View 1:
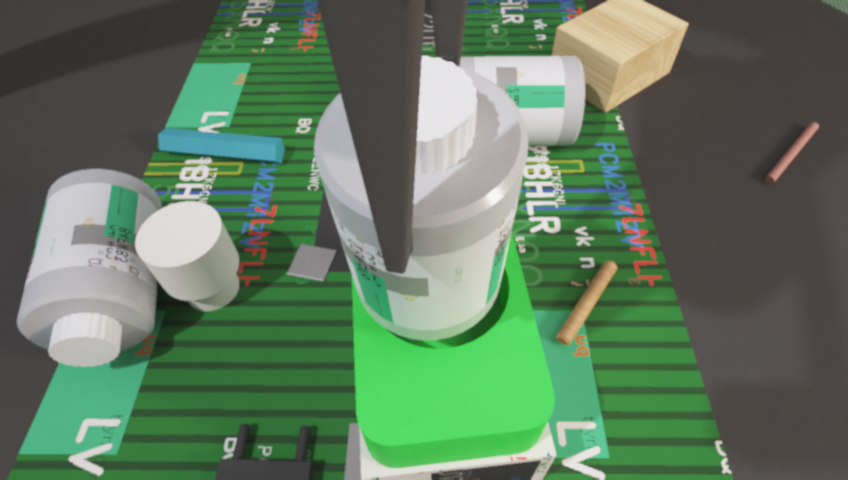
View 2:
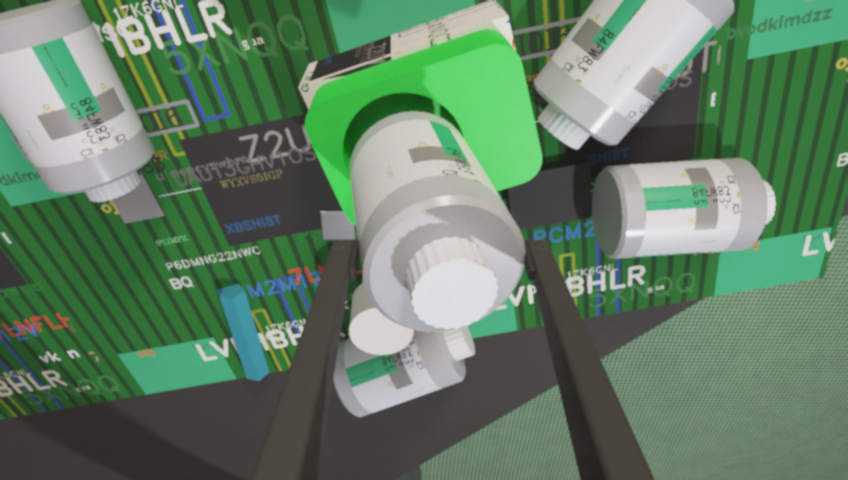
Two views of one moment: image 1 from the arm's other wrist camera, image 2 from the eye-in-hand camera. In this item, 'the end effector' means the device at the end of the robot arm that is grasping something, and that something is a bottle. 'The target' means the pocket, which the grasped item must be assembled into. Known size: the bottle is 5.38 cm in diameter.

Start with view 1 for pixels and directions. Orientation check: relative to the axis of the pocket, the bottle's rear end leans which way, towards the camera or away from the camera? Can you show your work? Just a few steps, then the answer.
Leading end at (428, 273)
50 mm back along its center line: (423, 197)
If it were straight, that would be at (425, 180)
The difference has a component of 15.6 px towards the camera
At about 2.48 px/mm, that's 15.6 / 2.48 = 6.3 mm
Its rear end leans asin(6.3 / 50) = 7° that way, so its leading end points away from the camera
Answer: Towards
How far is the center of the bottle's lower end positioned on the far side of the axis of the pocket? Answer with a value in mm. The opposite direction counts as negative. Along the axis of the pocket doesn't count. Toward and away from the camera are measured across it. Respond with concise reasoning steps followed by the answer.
View 1: leading end at (428, 273), pocket at (438, 283)
View 2: leading end at (410, 168), pocket at (404, 152)
Let g be the gap along the axis, d the offset away from view 1's camera, and s the offset to the right in view 1
s ≈ -3.8 mm
In view 1 it looks 4.0 mm out along the axis: 0.54 g + 0.84 d + 0.01 s = 4.0
In view 2 it looks 2.4 mm across the axis (right is positive): -0.98 d - 0.19 s = 2.4
Solving: g = 10.1 mm, d = -1.7 mm
Answer: -1.7
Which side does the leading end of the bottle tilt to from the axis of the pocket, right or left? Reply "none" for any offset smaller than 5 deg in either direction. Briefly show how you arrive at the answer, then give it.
Leading end at (428, 273)
50 mm back along its center line: (423, 197)
If it were straight, that would be at (425, 180)
The difference has a component of 1.5 px left
At about 3.35 px/mm, that's 1.5 / 3.35 = 0.4 mm
Its rear end leans asin(0.4 / 50) = 0° that way
Answer: none
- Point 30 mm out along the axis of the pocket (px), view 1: (437, 237)
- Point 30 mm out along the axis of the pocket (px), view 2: (405, 183)
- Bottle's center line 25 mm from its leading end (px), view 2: (419, 195)
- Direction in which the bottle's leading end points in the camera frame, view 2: [-0.17, -0.53, 0.83]
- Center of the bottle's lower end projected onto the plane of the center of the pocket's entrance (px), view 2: (409, 159)
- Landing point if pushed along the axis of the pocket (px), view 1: (428, 287)
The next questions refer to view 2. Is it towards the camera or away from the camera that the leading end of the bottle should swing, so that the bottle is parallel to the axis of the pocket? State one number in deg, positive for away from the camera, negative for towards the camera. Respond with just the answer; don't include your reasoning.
-1
